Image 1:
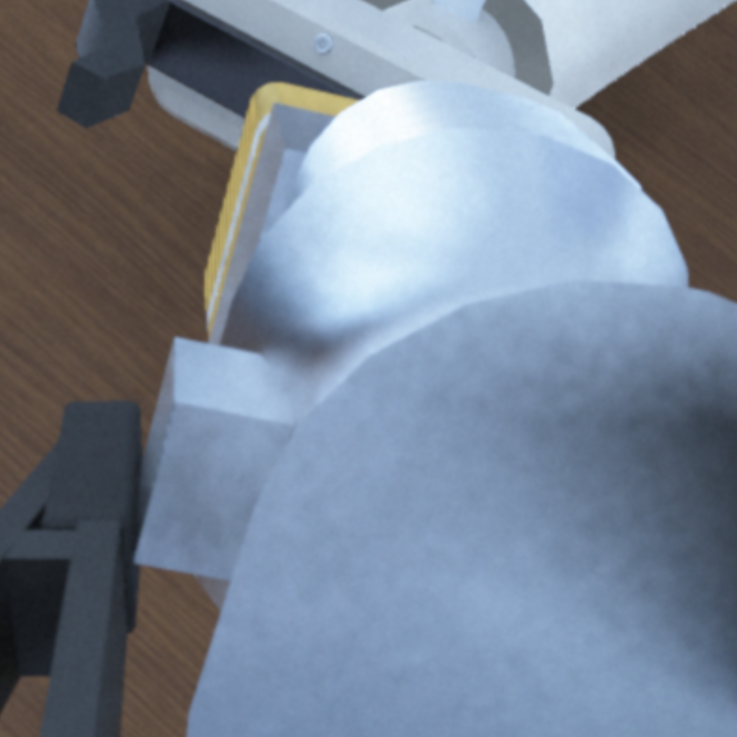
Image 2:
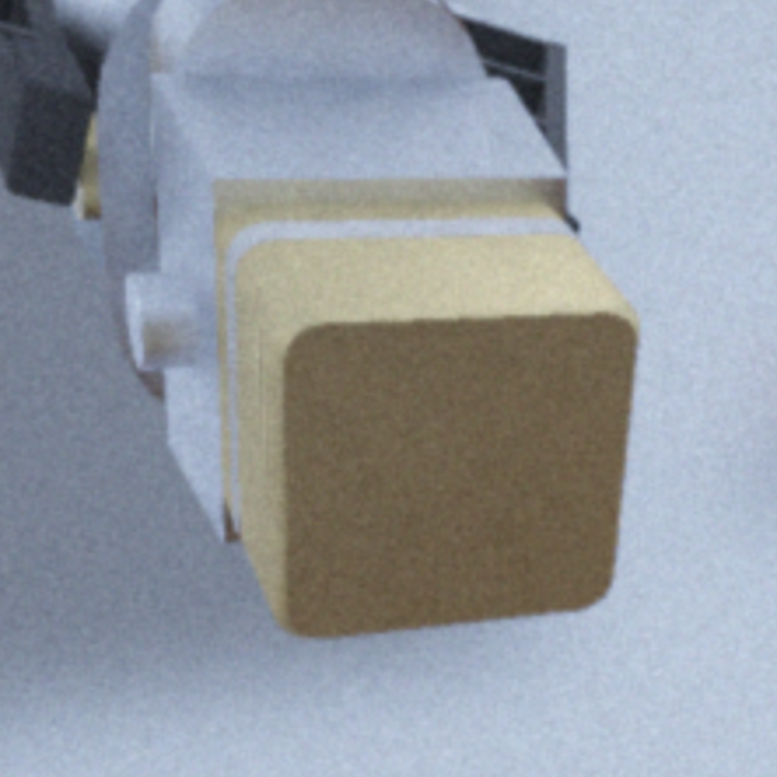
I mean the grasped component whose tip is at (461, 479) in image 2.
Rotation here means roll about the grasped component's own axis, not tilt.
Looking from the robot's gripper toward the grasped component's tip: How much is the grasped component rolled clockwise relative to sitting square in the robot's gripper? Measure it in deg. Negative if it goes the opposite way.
14
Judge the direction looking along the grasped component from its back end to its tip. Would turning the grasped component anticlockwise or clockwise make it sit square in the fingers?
Anticlockwise
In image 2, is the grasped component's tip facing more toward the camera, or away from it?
Toward
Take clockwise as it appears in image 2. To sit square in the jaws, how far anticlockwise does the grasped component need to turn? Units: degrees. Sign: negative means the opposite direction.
-14
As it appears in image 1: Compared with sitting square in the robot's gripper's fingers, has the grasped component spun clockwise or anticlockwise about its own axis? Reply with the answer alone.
Clockwise
